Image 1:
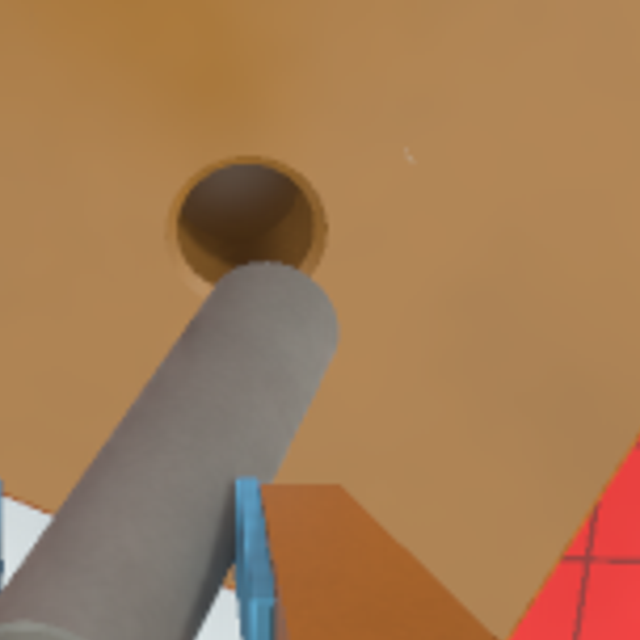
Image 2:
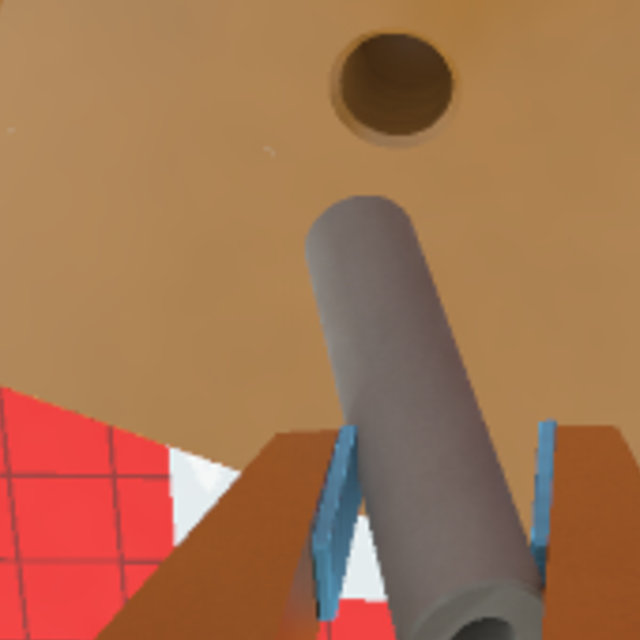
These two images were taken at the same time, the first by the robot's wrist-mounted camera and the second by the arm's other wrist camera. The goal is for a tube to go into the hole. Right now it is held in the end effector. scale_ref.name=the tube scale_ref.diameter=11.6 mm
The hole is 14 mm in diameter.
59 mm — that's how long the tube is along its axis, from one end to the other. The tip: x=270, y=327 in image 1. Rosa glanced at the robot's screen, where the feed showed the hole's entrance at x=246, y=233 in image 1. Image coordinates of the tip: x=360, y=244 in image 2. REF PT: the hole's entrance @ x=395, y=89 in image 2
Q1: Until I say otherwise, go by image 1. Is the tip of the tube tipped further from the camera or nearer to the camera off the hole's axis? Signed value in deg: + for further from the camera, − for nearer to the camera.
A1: +4
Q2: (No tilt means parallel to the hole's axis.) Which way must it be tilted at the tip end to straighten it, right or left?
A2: left
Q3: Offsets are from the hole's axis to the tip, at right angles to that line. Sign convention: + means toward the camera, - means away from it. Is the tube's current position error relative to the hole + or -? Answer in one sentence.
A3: The error is +.
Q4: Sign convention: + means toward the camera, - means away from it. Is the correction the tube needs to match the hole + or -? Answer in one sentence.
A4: The correction is -.
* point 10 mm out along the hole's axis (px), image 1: x=253, y=269
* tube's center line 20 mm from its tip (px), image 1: x=212, y=426
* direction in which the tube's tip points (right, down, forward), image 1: [0.29, -0.33, 0.90]
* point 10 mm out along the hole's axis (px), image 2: x=384, y=125
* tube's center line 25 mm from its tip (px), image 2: x=401, y=381
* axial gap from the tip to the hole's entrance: 31 mm
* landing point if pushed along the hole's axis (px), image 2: x=397, y=113
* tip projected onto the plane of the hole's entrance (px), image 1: x=246, y=202
